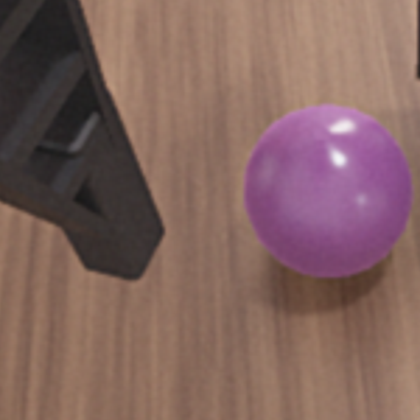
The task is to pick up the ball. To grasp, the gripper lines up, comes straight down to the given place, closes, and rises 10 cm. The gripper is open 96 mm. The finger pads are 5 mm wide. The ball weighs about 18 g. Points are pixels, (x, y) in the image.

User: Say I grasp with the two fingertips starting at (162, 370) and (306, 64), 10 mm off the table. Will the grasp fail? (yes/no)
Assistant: yes
